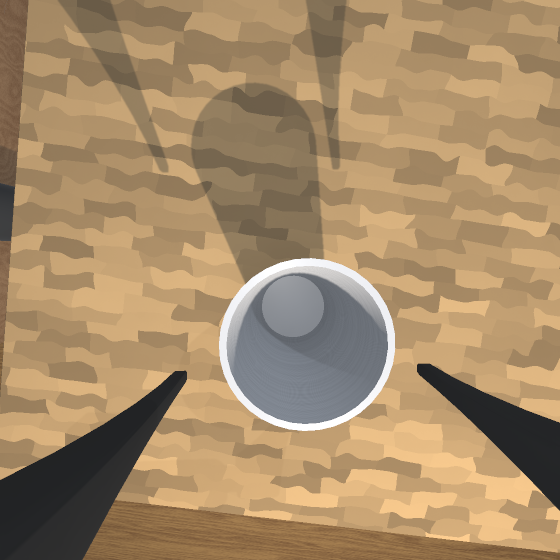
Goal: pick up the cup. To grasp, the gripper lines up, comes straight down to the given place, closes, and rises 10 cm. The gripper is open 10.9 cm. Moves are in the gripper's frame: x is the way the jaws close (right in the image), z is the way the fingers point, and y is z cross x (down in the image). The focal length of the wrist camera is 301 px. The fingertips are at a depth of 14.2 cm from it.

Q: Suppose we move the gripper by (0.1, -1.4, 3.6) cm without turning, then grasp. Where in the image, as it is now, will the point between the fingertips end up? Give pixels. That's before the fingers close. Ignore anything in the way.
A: (298, 325)

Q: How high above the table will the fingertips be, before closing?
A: 7.4 cm

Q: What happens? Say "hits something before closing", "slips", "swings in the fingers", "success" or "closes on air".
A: success

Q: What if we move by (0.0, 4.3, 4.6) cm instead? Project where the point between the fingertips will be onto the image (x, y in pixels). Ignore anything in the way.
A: (297, 409)

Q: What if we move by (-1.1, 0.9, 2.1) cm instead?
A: (279, 372)

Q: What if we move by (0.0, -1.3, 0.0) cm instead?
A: (302, 344)

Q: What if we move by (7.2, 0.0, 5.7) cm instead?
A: (403, 334)
